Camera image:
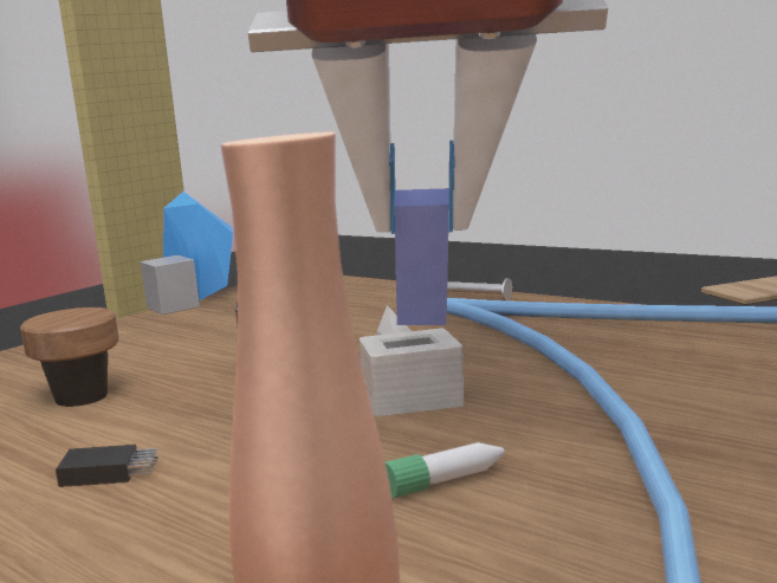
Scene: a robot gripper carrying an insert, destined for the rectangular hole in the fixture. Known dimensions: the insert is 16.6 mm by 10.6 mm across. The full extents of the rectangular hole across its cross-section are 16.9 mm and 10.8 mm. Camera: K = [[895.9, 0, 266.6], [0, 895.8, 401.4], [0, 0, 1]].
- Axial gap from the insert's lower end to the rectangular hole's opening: 8.4 mm

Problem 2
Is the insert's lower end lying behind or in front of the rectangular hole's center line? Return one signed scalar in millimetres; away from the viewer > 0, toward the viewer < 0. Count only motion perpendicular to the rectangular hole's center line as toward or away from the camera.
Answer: 1.2
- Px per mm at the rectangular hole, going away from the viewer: 0.8
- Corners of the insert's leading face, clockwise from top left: [397, 307], [445, 306], [446, 324], [396, 325]
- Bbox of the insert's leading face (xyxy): [396, 306, 446, 325]

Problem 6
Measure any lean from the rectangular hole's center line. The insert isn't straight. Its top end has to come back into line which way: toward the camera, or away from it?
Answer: away
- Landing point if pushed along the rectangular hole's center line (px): [422, 339]

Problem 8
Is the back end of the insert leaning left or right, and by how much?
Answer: Right, 1.8°

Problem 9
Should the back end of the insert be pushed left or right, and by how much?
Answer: Left, 1.8°
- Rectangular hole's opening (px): [409, 341]
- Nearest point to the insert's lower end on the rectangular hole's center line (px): [408, 317]
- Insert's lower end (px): [421, 316]

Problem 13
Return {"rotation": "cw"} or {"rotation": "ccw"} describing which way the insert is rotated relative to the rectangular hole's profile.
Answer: {"rotation": "cw"}

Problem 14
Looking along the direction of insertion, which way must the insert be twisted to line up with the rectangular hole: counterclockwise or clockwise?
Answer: counterclockwise
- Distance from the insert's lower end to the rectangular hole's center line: 4.8 mm
